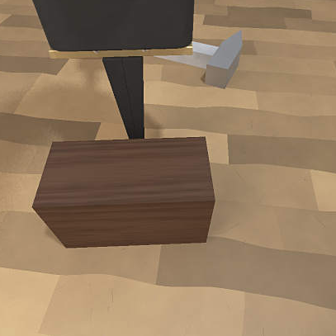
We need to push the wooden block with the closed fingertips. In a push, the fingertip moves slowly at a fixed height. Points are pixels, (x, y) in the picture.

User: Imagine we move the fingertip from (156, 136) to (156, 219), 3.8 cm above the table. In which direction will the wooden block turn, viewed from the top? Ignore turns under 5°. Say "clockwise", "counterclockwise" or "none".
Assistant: clockwise

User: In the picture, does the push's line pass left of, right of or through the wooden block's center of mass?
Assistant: Right of it

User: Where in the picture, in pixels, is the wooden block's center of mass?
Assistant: (133, 194)

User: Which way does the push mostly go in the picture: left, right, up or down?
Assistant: down
